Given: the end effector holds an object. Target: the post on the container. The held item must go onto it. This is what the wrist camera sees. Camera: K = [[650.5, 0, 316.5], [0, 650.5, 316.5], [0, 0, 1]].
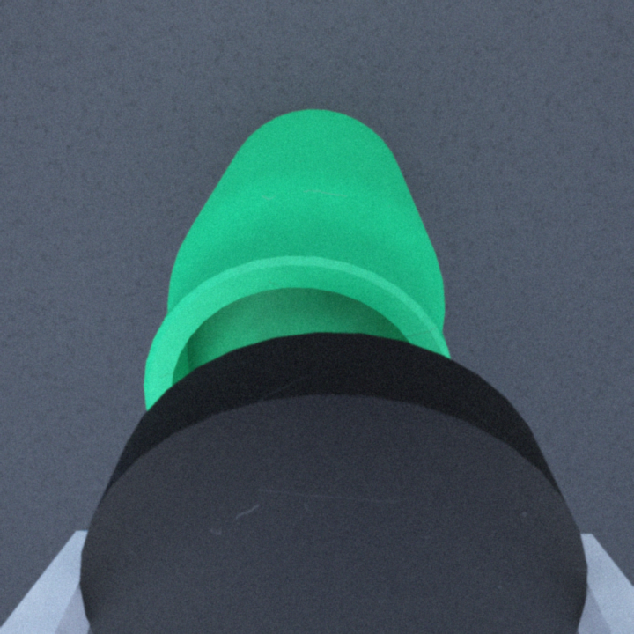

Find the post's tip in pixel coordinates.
[299, 405]
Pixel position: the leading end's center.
[331, 522]
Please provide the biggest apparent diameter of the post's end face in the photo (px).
300
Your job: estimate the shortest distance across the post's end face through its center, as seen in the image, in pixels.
253
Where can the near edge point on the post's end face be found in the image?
[302, 265]
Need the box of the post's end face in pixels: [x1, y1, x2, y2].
[149, 265, 449, 519]
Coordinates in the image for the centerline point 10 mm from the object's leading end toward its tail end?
[331, 587]
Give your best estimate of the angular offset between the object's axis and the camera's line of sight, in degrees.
43
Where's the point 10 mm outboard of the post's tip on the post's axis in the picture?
[296, 445]
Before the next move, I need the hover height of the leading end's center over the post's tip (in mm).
21.3
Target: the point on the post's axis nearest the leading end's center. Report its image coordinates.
[291, 502]
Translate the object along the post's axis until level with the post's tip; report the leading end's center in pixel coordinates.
[331, 422]
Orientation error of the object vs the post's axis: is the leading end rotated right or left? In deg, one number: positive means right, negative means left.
0
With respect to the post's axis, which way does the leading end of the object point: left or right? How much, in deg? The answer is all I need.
0°
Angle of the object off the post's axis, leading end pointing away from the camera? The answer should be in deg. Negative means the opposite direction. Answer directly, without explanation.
0
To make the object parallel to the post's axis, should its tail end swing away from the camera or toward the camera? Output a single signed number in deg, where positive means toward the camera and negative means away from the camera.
0
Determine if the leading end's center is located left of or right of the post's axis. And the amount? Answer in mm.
4.9 mm right
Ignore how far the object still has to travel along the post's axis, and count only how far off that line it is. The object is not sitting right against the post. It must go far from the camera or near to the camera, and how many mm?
Near to the camera, by 3.0 mm.
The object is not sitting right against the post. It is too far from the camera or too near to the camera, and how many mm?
Too far from the camera, by 3.0 mm.
